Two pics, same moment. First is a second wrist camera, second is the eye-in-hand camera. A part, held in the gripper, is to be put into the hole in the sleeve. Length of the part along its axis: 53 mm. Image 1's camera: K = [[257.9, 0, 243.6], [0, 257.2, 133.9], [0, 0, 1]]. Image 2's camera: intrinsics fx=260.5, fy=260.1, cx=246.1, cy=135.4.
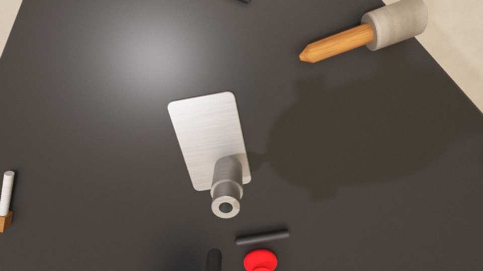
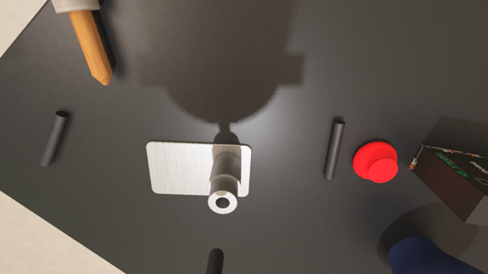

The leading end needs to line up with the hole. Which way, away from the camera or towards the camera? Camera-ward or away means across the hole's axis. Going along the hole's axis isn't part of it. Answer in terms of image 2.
towards
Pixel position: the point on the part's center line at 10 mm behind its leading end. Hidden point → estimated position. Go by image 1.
(213, 266)
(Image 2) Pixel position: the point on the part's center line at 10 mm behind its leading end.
(214, 266)
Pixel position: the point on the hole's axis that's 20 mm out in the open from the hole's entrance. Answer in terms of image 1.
(224, 231)
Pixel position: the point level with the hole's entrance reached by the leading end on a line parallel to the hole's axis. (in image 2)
(222, 208)
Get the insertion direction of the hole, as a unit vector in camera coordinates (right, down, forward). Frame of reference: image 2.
[0.00, -0.44, 0.90]
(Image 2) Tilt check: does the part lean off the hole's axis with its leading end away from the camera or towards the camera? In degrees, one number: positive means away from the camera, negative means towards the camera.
+1
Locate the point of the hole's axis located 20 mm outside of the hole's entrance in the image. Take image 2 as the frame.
(219, 226)
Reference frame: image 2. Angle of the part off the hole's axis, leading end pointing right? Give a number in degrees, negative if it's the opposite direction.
+2
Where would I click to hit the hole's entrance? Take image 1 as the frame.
(225, 207)
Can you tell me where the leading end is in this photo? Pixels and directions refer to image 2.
(217, 250)
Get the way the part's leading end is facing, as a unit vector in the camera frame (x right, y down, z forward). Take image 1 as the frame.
[-0.04, -0.41, 0.91]
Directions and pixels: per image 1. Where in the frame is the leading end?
(214, 250)
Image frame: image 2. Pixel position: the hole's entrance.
(222, 202)
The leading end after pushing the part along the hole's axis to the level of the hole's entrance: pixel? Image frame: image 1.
(219, 208)
